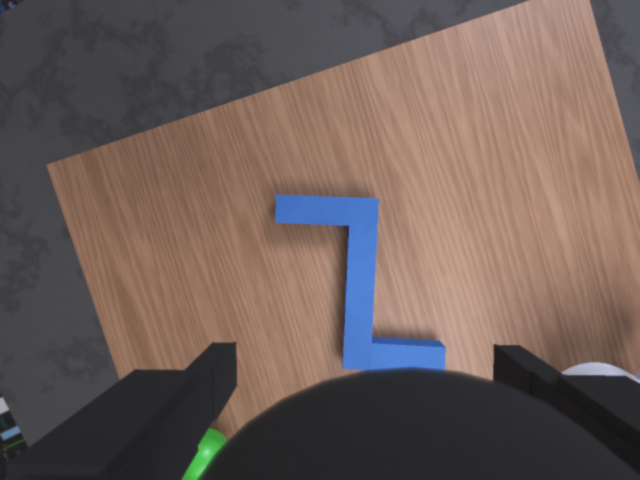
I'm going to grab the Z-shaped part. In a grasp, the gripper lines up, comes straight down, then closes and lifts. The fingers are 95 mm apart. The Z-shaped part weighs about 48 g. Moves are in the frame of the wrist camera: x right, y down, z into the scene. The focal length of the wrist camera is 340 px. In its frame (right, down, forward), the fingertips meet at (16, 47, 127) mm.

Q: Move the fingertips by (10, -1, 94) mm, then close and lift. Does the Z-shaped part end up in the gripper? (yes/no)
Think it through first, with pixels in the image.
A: Open fingertips: (287, 309) and (434, 310)
Their height above the table: 21 mm
Way in: clear.
Between the pads: nothing. They close 7 mm short of it.
Answer: no

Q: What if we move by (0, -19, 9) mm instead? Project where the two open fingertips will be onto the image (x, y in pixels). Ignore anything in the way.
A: (242, 308) and (481, 309)

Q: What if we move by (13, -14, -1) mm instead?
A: (270, 326) and (528, 328)

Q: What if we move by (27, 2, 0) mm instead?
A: (307, 369) and (566, 372)
